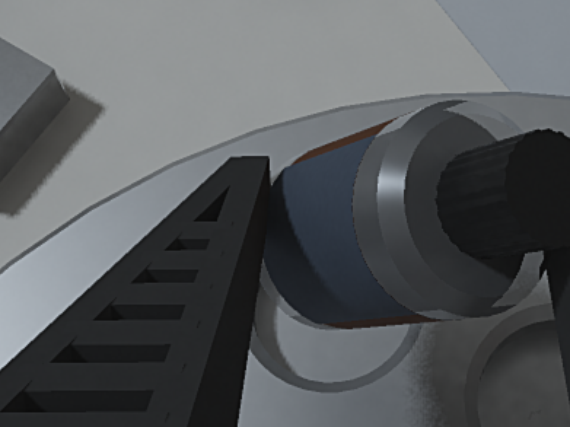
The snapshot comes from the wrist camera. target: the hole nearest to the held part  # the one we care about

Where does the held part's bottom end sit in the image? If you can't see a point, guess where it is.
(324, 239)
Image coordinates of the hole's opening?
(331, 296)
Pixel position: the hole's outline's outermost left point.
(250, 311)
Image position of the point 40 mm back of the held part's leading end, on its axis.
(504, 198)
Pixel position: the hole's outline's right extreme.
(412, 281)
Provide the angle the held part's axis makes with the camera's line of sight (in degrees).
28 degrees
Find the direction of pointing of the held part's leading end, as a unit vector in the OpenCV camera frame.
[-0.52, 0.23, 0.82]
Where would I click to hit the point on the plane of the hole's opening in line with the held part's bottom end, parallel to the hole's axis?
(334, 302)
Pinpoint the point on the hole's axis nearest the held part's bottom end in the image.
(321, 233)
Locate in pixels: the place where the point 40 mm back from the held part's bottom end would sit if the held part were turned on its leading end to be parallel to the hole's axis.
(301, 98)
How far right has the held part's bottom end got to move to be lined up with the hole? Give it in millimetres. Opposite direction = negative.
-0.3
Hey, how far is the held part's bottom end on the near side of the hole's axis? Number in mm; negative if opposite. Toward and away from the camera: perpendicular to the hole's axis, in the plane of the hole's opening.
1.0
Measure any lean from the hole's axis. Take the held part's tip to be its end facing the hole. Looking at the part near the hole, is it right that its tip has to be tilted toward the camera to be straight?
Yes
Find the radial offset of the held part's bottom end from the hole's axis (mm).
1.0 mm
